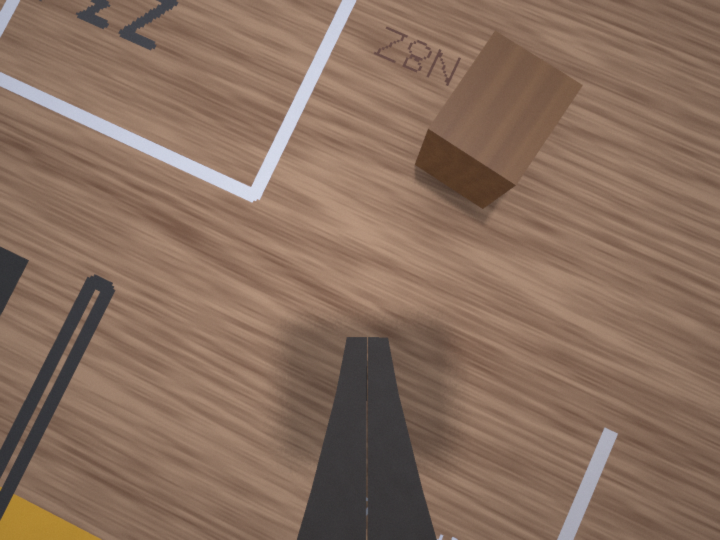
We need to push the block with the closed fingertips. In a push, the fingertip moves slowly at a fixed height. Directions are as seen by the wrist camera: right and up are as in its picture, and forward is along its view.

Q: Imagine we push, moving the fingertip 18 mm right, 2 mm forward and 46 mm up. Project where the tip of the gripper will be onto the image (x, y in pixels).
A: (443, 155)

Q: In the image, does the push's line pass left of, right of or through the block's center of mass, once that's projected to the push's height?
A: Left of it

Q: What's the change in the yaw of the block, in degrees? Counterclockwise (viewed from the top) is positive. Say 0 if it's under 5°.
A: -19
